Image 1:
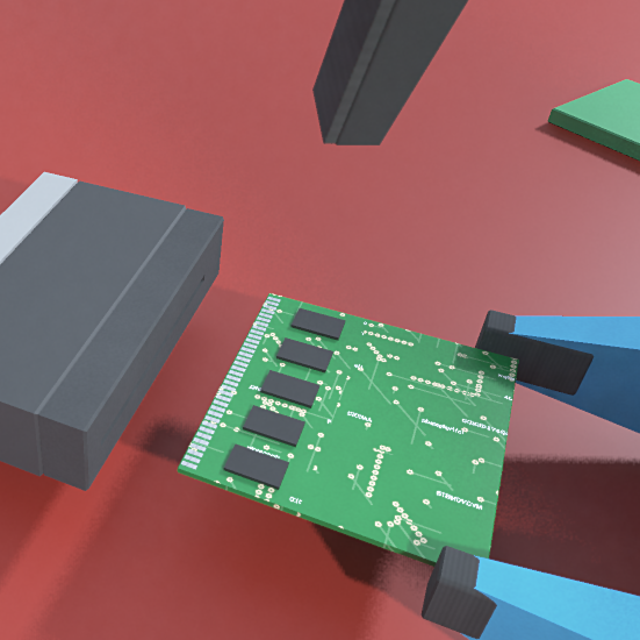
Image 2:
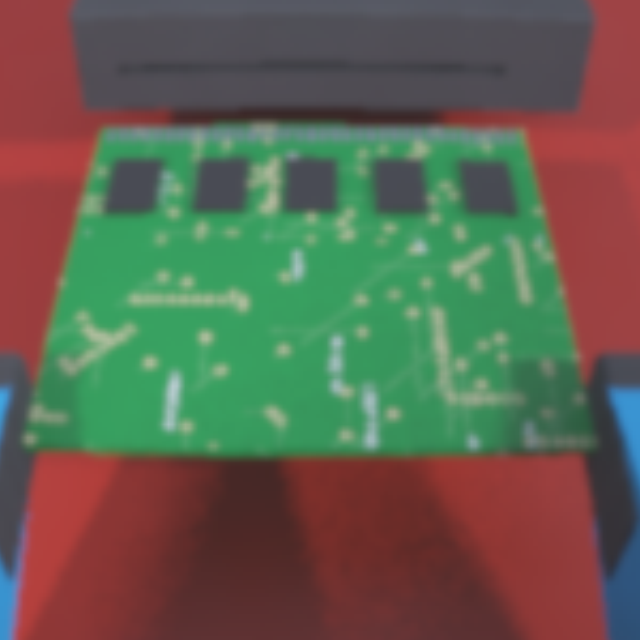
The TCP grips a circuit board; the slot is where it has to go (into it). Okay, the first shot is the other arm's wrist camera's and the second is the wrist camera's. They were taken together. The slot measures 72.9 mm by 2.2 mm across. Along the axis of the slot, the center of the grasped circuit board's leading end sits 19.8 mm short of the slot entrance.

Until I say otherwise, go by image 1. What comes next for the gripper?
It's lined up and straight, so guide it straight in.
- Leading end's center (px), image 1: (227, 372)
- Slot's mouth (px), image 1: (158, 351)
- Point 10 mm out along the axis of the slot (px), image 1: (192, 361)
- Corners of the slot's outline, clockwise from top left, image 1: (203, 276), (203, 281), (102, 443), (102, 437)
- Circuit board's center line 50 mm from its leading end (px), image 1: (425, 434)
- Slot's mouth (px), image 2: (312, 67)
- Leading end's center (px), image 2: (312, 129)
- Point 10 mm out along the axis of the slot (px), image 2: (311, 97)
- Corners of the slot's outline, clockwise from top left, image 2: (121, 65), (502, 66), (500, 76), (123, 75)
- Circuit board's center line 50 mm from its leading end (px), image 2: (310, 348)
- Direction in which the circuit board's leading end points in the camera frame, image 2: [0.01, -0.74, 0.68]
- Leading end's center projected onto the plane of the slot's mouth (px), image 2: (312, 68)
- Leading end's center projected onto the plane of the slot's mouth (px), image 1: (158, 351)

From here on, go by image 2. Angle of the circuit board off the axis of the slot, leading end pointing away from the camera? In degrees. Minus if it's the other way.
0
